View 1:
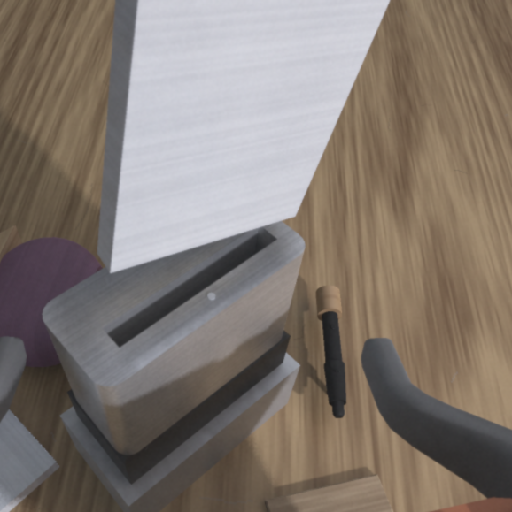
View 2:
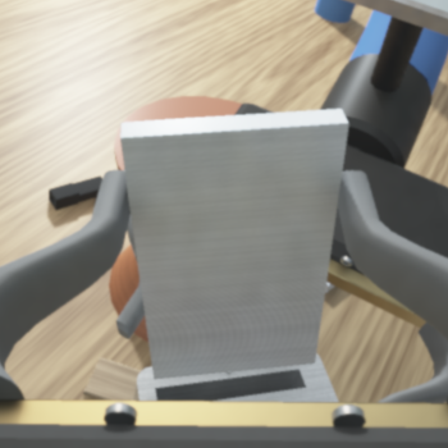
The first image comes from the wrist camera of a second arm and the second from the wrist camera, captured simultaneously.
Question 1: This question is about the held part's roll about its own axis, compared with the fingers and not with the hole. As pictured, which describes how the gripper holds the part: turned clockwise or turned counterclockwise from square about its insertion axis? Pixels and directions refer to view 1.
It's held turned counterclockwise from square.
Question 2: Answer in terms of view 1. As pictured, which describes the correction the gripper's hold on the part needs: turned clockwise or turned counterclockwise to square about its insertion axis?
It needs to be turned clockwise.
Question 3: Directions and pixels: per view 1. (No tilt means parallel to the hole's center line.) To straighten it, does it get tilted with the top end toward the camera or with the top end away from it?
Top toward
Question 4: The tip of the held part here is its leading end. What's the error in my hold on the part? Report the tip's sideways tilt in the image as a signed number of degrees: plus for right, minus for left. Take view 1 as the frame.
-11°
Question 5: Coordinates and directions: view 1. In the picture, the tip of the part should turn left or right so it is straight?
right
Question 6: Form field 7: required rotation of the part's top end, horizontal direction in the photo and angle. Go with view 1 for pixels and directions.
Left, 11°
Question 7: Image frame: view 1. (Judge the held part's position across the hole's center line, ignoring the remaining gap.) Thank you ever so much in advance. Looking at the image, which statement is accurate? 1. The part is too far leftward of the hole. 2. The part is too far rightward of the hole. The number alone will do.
2
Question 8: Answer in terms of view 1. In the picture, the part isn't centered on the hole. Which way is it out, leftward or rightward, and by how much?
Rightward, 2 mm
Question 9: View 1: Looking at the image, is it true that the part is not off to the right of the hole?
No
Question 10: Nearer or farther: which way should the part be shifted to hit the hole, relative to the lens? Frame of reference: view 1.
Nearer
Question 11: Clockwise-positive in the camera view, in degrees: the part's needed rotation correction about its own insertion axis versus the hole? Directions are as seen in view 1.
-9°
